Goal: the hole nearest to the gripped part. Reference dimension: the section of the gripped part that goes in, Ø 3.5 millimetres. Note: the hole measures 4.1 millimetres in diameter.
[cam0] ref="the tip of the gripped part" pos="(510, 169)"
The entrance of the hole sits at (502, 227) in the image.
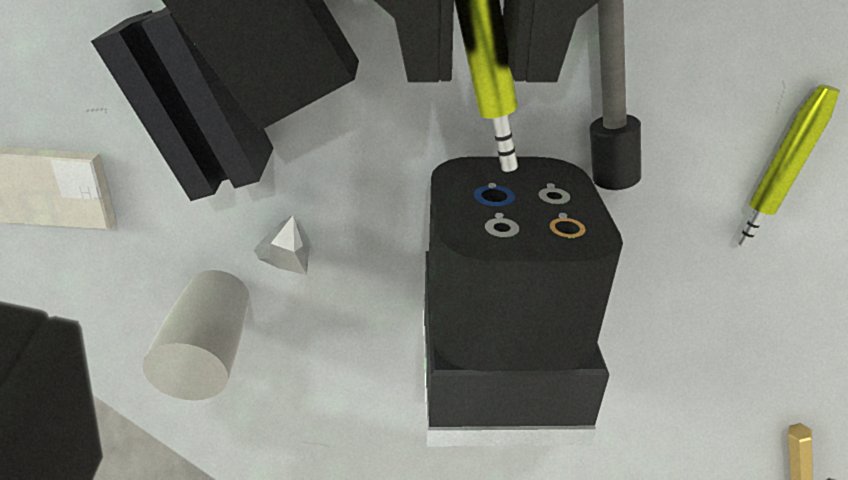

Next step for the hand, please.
Swing the gripped part's tail end 15 degrees right and 4 degrees away from the camera, pivoting on its tip. Move the gripped part 4 mm away from the camera. Then slide it straight in.
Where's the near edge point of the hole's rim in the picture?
(501, 232)
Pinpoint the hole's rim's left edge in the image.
(493, 226)
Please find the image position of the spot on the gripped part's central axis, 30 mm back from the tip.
(482, 29)
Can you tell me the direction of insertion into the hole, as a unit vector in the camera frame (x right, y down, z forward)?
[-0.02, 0.82, 0.57]
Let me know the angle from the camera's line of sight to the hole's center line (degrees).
57 degrees
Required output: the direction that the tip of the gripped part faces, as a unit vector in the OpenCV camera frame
[0.25, 0.79, 0.56]
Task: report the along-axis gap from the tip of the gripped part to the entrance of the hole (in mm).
17 mm
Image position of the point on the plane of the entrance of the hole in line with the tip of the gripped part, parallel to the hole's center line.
(502, 236)
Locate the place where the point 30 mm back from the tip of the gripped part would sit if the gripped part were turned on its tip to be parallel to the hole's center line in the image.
(526, 23)
